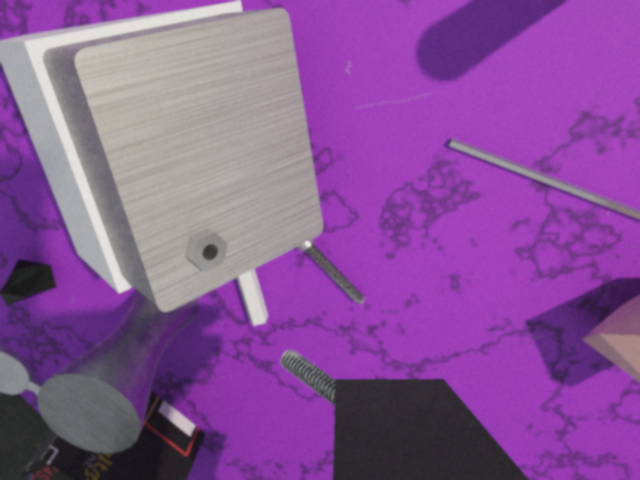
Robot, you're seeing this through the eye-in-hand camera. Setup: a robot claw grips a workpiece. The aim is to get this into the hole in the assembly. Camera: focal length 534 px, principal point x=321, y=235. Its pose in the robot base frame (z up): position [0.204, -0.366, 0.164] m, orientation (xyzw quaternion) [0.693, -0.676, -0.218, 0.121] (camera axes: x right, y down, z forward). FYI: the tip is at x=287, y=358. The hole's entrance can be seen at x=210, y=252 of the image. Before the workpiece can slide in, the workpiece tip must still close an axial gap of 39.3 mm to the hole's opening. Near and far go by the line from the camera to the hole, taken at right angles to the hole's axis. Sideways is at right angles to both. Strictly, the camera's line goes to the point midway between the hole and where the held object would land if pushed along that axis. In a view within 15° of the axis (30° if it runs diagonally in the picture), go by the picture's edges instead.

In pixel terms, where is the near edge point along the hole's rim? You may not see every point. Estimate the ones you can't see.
x=204, y=247

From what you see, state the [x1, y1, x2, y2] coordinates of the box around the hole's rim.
[202, 243, 218, 260]

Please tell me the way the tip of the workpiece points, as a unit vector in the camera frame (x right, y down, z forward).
[-0.63, -0.26, 0.73]

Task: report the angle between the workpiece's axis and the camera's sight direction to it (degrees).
46

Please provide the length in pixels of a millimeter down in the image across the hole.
4.0

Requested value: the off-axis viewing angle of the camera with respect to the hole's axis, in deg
33

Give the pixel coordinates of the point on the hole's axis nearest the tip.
x=304, y=307

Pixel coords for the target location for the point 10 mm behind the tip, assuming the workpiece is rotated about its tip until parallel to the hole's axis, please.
x=318, y=380

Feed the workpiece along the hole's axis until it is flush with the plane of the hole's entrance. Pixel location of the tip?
x=197, y=292

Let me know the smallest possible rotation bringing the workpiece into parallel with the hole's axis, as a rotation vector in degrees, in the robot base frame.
[0, 0, 0]

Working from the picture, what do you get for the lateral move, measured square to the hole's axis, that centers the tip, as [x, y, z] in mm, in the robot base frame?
[9.5, -2.9, -4.6]

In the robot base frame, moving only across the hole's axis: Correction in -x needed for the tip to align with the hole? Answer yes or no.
no

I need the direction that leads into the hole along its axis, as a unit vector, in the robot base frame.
[-0.10, 0.74, -0.67]

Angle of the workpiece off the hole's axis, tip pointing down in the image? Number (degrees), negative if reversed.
0
